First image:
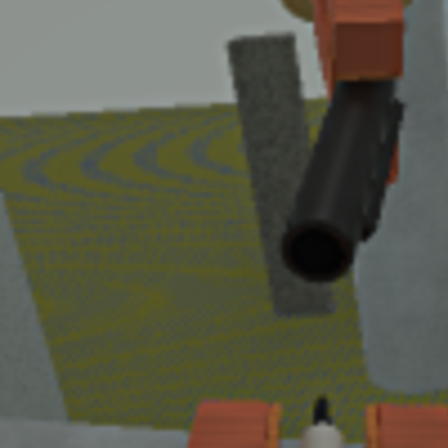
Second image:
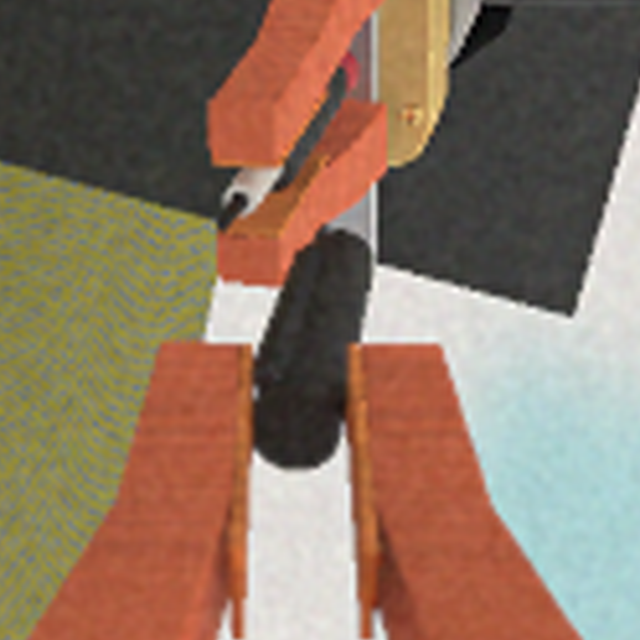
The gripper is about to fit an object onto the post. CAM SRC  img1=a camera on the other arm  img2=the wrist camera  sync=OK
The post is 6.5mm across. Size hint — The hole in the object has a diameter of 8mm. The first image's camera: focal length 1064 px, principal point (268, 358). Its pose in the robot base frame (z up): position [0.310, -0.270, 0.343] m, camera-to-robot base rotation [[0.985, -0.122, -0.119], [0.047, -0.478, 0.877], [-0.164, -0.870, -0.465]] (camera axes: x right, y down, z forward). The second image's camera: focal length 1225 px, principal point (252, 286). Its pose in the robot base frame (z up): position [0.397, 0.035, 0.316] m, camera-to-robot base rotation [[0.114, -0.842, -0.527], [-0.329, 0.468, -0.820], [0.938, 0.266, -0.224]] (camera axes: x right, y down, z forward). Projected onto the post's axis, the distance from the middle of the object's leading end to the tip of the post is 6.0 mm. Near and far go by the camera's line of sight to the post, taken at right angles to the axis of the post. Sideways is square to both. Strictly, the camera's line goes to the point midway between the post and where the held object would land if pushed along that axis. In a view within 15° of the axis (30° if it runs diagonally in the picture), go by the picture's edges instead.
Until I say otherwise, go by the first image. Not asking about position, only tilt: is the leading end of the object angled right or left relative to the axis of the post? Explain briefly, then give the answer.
Leading end at (316, 252)
50 mm back along its center line: (362, 101)
If it were straight, that would be at (317, 135)
The difference has a component of 44.6 px right
At about 5.54 px/mm, that's 44.6 / 5.54 = 8.1 mm
Its back end leans asin(8.1 / 50) = 9° that way, so its leading end points left
Answer: left

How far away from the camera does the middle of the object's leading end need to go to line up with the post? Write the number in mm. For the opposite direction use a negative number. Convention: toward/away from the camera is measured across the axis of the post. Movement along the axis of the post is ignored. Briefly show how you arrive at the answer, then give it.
The first image: leading end at (316, 252), post at (321, 401)
The second image: leading end at (340, 262), post at (222, 226)
Let g be the gap along the axis, d the offset away from the first image's camera, and s the offset to the right in the first image
s ≈ -0.7 mm
In the first image it looks 21.3 mm out along the axis: 0.55 g - 0.84 d = 21.3
In the second image it looks -6.0 mm out along the axis: 0.54 g + 0.46 d - 0.71 s = -6.0
Solving: g = 6.1 mm, d = -21.3 mm
Answer: +21.3

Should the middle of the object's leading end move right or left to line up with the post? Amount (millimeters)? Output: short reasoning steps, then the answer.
Leading end at (316, 252), post at (321, 401)
Gap along the axis ≈ 6.0 mm
Pushed straight on, it lands at (316, 271)
Its miss has a component of 5.1 px left
Scale that way ≈ 6.99 px/mm
Offset = 5.1 / 6.99 = 0.7 mm
Answer: 0.7 mm right

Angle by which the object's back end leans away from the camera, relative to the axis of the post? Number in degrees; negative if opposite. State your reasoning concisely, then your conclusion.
Leading end at (316, 252)
50 mm back along its center line: (362, 101)
If it were straight, that would be at (317, 135)
The difference has a component of 35.8 px towards the camera
At about 5.38 px/mm, that's 35.8 / 5.38 = 6.7 mm
Its back end leans asin(6.7 / 50) = 8° that way, so its leading end points away from the camera
Answer: -8
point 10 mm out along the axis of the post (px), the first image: (321, 366)
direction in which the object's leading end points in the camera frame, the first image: [-0.20, 0.62, -0.76]
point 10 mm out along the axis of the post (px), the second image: (203, 253)
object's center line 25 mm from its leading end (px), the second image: (323, 322)
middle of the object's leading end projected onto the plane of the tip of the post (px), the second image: (348, 245)
